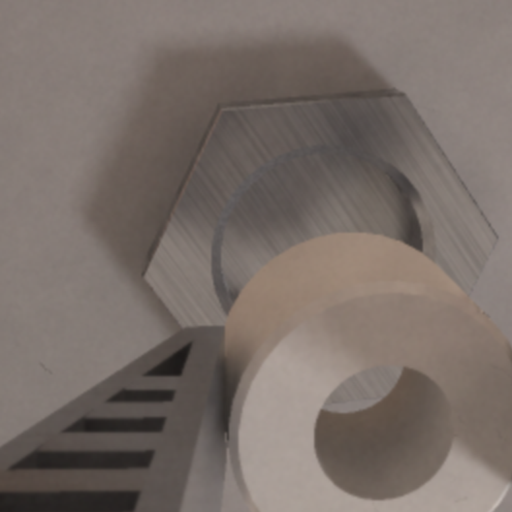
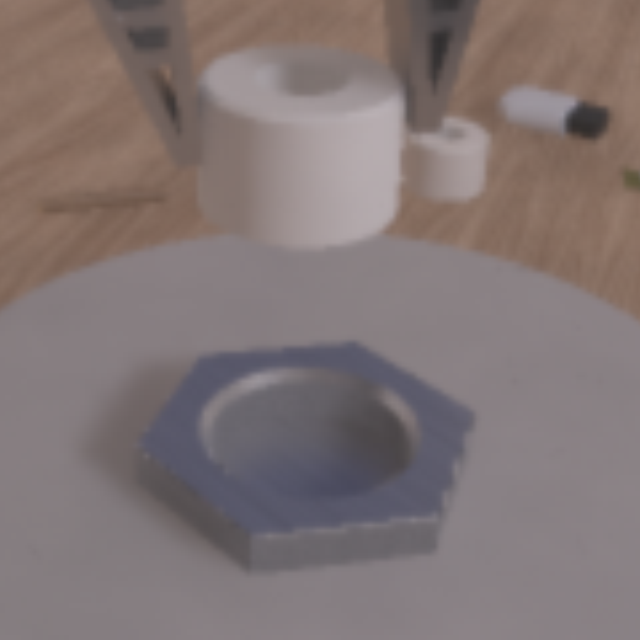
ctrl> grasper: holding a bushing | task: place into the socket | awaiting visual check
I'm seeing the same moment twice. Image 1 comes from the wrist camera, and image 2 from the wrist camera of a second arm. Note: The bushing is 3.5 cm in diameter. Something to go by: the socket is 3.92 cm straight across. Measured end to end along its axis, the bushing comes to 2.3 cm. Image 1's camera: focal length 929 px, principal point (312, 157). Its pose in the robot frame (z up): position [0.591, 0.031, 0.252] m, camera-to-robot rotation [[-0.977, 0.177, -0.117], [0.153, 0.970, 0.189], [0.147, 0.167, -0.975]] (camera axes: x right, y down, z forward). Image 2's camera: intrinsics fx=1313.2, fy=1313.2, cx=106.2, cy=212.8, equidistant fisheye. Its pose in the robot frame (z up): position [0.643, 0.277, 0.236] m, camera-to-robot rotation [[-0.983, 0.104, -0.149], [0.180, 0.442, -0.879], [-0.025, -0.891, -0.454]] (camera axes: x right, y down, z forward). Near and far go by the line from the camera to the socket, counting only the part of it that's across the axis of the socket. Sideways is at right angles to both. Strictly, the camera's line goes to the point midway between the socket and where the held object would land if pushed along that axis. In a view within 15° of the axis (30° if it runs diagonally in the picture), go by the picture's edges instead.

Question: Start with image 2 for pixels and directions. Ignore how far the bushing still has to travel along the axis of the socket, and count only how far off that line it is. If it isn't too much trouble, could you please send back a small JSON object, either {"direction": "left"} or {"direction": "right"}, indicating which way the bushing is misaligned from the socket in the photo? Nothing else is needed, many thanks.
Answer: {"direction": "left"}

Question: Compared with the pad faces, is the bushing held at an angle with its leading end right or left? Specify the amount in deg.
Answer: Left, 7°

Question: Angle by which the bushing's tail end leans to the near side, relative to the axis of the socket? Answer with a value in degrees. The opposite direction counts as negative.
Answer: 0

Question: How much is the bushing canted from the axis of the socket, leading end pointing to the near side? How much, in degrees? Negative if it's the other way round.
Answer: 0
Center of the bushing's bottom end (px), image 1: (347, 357)
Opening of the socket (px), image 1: (325, 257)
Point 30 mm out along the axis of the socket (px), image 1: (355, 308)
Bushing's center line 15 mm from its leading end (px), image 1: (370, 403)
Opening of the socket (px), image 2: (310, 429)
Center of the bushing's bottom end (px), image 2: (297, 199)
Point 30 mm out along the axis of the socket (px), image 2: (319, 296)
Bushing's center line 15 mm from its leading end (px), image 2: (300, 120)
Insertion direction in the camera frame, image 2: [0.03, 0.89, 0.45]
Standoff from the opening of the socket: 49.8 mm
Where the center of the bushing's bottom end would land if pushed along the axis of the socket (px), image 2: (285, 430)
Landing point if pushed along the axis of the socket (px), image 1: (298, 257)
